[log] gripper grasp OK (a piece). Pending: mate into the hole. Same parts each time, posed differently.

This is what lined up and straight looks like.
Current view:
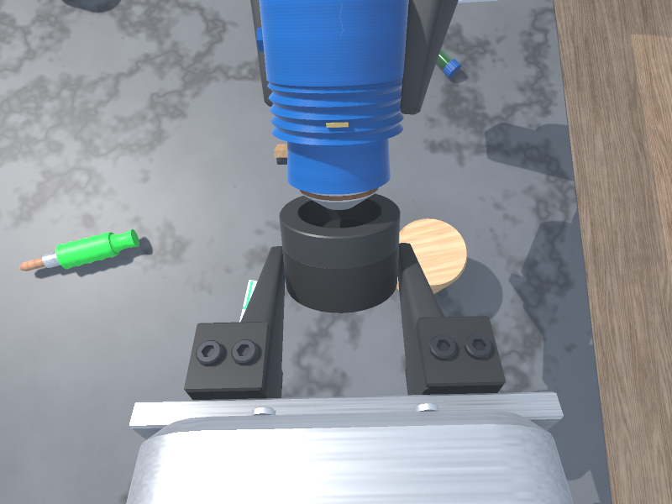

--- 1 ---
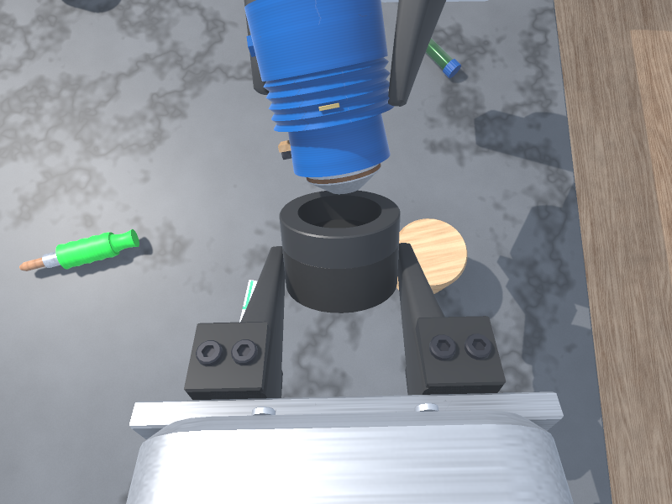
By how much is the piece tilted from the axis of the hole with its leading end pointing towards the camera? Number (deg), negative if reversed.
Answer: +4
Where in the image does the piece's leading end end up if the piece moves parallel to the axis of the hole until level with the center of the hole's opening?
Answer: (346, 199)
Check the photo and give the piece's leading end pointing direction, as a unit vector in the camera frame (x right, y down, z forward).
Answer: [0.18, 0.89, 0.41]
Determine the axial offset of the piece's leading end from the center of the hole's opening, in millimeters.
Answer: 3 mm

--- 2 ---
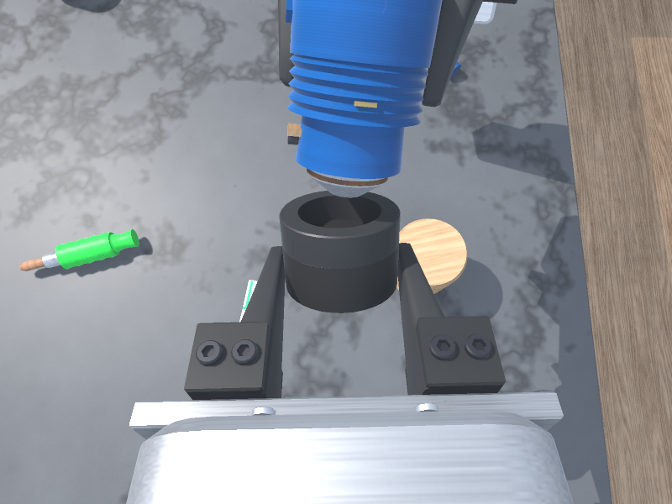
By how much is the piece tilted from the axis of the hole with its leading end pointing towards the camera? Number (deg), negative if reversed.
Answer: +2
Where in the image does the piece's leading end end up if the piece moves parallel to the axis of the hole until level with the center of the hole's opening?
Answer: (345, 211)
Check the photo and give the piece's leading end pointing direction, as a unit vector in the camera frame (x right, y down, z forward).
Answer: [-0.10, 0.89, 0.44]
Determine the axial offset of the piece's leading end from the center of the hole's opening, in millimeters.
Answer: 6 mm

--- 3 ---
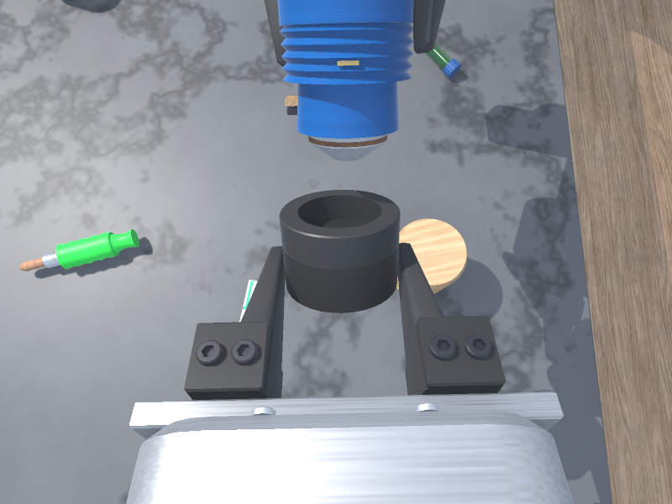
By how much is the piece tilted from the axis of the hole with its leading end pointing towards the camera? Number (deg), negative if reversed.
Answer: +2
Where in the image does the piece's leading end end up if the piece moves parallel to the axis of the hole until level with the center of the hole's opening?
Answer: (348, 200)
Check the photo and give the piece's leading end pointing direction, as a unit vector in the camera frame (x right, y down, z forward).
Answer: [0.02, 0.90, 0.44]
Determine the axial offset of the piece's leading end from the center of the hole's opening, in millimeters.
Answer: 13 mm

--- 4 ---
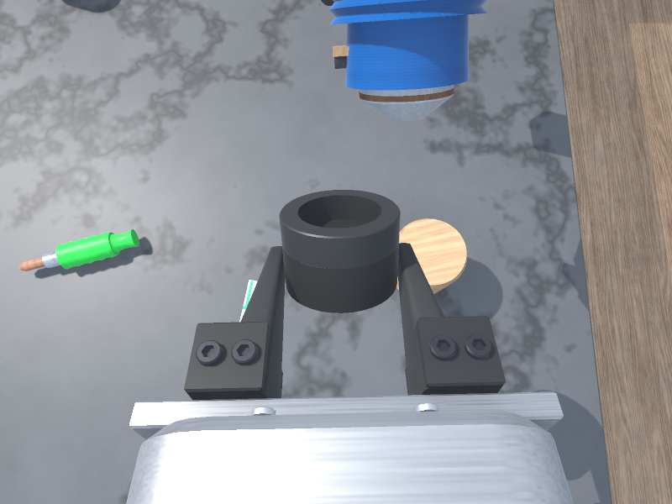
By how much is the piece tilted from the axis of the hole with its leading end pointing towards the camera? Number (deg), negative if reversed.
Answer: +1
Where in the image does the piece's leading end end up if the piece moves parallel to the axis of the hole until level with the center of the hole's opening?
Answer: (401, 218)
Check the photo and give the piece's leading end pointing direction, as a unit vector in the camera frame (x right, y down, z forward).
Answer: [0.06, 0.89, 0.46]
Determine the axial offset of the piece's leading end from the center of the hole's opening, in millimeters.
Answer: 27 mm

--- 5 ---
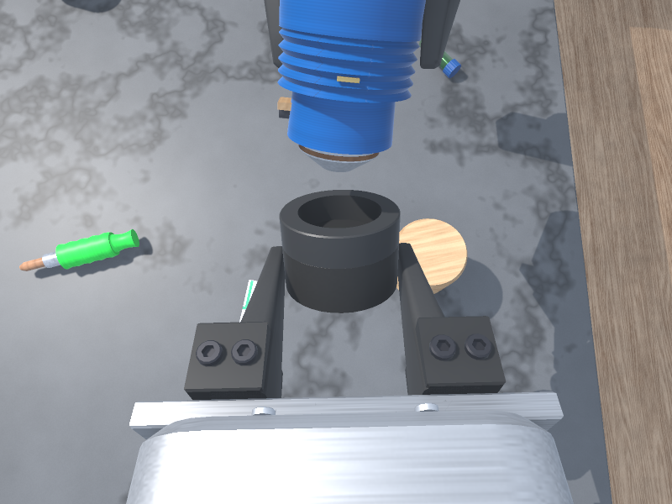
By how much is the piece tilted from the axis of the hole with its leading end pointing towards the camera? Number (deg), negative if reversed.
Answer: -2
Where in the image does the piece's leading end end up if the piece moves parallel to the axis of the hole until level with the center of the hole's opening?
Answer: (338, 205)
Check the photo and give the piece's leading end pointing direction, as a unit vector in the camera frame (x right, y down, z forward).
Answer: [-0.09, 0.86, 0.51]
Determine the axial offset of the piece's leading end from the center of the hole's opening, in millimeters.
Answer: 12 mm

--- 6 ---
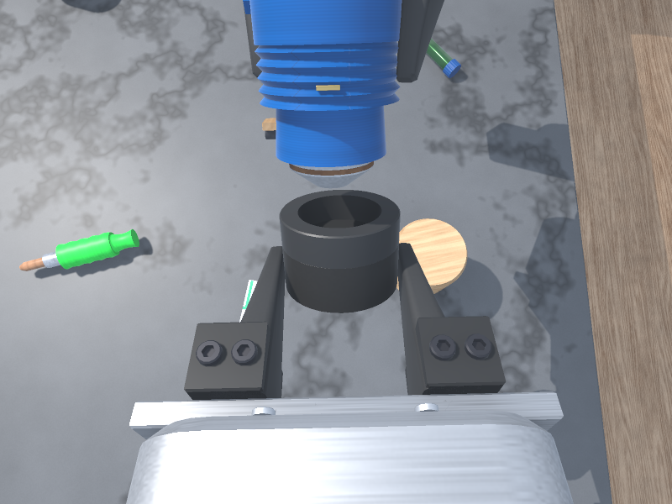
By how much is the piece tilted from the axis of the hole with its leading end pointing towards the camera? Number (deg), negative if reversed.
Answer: +2
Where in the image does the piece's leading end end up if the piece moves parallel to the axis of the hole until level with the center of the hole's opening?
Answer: (333, 216)
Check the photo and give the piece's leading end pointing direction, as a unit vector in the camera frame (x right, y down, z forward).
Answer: [0.03, 0.89, 0.45]
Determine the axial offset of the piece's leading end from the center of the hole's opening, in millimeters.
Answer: 10 mm
